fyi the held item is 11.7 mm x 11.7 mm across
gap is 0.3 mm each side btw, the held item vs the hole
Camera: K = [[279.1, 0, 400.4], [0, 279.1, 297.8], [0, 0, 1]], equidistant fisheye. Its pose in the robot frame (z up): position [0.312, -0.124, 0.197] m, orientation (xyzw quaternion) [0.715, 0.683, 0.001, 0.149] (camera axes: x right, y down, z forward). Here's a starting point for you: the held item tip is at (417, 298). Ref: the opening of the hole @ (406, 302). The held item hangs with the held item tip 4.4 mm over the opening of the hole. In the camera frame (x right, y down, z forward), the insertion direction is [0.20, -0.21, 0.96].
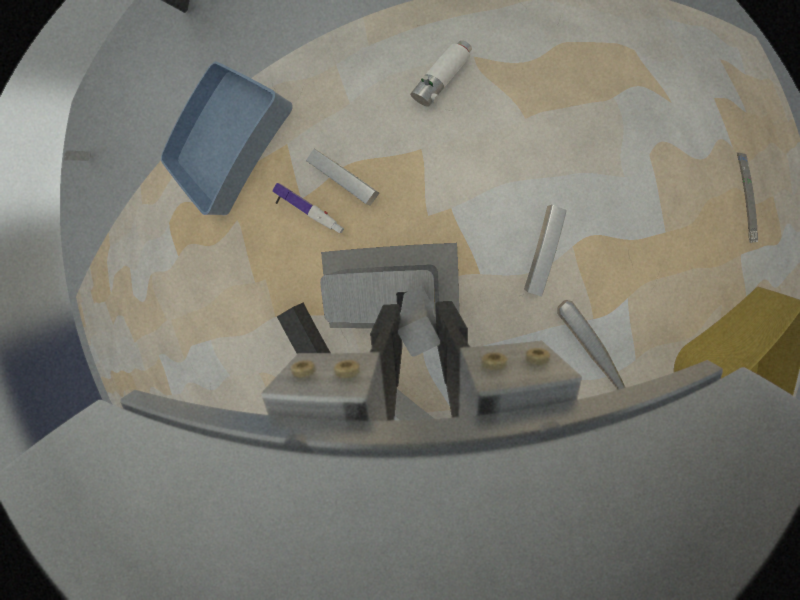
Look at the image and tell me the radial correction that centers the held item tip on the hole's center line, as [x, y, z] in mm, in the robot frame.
[2.9, -6.8, 0.0]
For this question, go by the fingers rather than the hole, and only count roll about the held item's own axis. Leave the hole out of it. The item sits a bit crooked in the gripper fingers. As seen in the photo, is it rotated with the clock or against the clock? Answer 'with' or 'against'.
against
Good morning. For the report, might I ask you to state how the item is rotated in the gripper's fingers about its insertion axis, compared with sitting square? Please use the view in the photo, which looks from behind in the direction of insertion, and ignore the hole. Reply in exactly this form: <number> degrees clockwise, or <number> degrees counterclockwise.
24.2 degrees counterclockwise
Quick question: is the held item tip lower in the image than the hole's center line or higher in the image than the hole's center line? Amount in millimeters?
Higher, 3.4 mm
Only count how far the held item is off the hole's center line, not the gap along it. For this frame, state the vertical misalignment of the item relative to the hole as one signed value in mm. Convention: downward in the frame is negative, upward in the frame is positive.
+3.4 mm
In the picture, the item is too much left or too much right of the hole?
Too much right
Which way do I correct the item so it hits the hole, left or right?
left
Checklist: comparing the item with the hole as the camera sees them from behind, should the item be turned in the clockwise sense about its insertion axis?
Yes
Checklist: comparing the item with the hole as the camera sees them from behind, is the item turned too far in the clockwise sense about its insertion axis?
No
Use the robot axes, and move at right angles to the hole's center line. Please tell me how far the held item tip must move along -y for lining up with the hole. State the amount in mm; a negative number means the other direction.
6.8
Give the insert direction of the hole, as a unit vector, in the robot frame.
[0.00, 0.00, -1.00]
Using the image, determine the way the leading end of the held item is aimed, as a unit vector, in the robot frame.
[-0.01, -0.16, -0.99]
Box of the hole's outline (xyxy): [395, 291, 417, 312]
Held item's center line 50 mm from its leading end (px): (418, 326)
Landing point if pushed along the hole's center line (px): (418, 296)
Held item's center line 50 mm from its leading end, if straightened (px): (398, 325)
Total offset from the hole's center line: 7.4 mm
